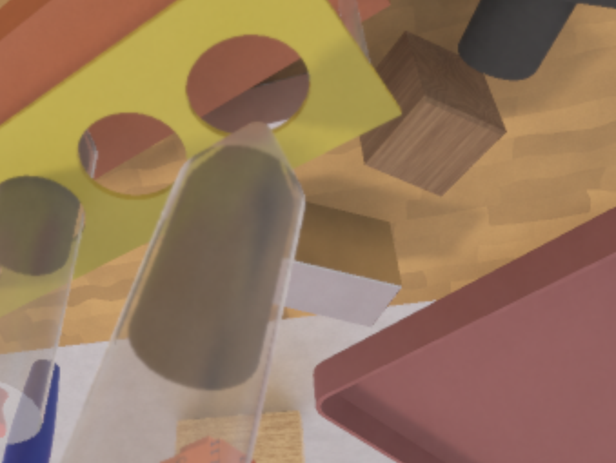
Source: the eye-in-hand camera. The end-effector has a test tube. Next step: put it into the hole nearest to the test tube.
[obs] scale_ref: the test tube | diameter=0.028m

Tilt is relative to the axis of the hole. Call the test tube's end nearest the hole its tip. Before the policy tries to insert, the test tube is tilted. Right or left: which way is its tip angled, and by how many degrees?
Right, 11 degrees
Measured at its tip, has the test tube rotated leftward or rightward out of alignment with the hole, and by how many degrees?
Rightward, 11°
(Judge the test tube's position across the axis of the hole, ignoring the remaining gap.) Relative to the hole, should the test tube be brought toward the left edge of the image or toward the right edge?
It should be brought toward the left edge.
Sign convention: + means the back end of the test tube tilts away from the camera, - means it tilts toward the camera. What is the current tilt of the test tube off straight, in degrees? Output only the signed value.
-3
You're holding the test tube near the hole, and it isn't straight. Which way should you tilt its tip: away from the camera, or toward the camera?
toward
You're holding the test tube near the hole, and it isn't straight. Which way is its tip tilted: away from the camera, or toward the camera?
away
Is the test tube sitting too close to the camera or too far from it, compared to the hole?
Too far
